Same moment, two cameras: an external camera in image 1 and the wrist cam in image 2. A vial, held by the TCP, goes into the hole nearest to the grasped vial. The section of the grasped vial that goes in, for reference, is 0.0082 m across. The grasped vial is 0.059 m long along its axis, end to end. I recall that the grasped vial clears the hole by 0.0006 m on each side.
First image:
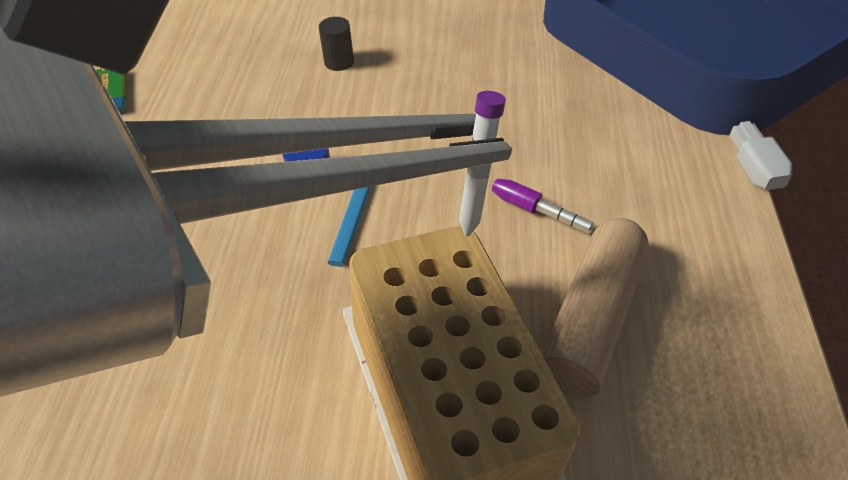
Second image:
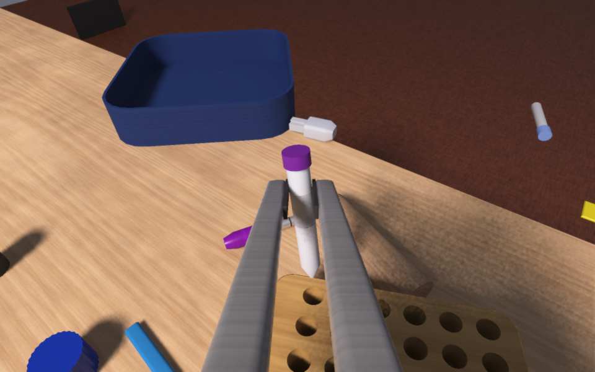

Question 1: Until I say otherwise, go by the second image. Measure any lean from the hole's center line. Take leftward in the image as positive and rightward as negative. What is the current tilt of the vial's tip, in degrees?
-6°

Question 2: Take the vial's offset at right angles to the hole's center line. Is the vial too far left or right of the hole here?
left

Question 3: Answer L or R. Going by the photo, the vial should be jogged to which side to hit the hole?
R

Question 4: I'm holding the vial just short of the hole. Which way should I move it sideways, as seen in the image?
Right.

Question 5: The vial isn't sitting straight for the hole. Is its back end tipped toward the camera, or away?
Away

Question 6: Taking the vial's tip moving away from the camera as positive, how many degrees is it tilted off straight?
-7°
